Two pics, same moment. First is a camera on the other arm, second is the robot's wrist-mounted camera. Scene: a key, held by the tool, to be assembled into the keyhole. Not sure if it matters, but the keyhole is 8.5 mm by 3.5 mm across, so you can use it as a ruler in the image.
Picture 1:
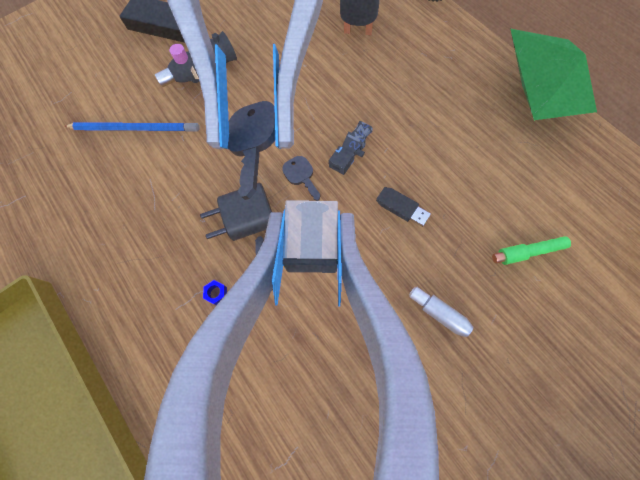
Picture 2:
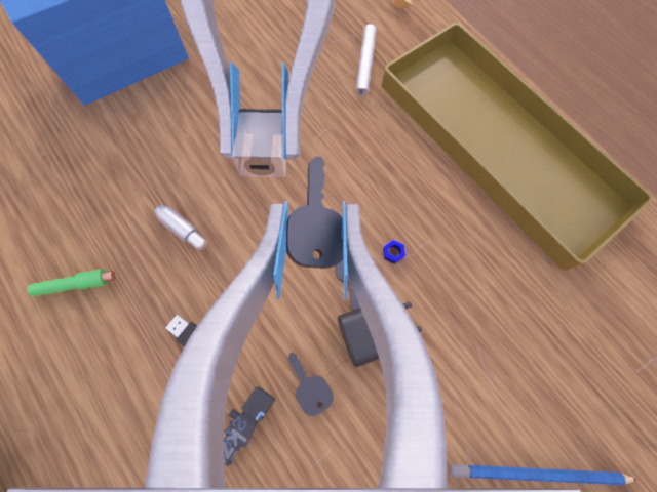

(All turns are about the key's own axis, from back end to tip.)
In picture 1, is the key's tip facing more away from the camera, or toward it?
toward
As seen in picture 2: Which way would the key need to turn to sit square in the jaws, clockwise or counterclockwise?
counterclockwise
